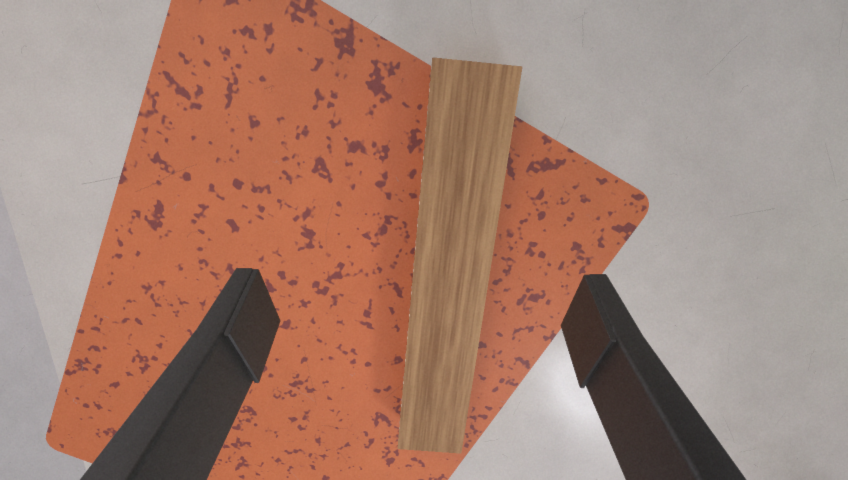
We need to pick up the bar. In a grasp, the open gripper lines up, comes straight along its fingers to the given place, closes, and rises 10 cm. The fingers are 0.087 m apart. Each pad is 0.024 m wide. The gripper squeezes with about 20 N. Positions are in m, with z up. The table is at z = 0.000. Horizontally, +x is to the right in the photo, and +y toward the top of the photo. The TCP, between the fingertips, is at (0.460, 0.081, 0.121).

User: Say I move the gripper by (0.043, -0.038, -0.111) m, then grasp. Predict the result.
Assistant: A finger hits the bar on the way in.

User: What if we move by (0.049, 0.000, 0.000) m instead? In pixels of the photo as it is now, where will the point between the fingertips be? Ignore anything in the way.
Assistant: (591, 298)
